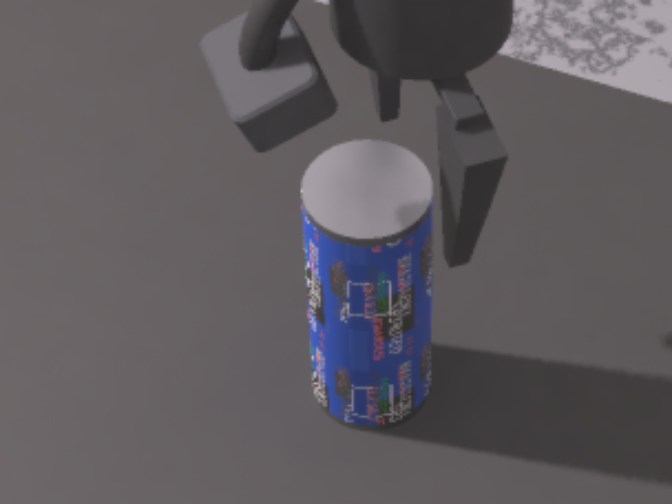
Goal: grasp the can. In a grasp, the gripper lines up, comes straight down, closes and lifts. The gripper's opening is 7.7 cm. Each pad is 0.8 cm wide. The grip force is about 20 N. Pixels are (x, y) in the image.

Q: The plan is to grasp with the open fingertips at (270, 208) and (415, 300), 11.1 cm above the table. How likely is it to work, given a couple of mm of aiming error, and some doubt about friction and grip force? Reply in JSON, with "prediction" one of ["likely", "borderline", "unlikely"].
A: {"prediction": "borderline"}
